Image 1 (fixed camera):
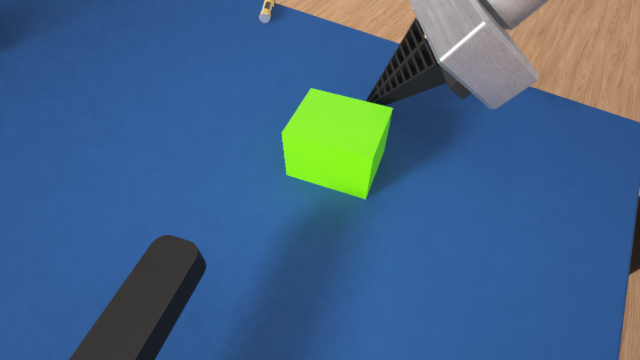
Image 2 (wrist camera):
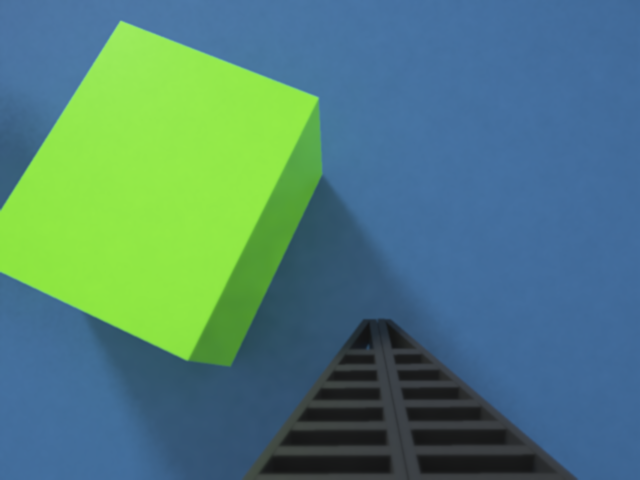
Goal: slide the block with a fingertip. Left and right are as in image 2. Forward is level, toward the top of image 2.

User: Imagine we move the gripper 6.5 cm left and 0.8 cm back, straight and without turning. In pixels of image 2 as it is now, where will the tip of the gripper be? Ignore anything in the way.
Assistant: (81, 369)

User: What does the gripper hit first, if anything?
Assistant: The block

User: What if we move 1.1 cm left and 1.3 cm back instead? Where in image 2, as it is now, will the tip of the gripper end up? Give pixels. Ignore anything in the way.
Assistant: (328, 389)
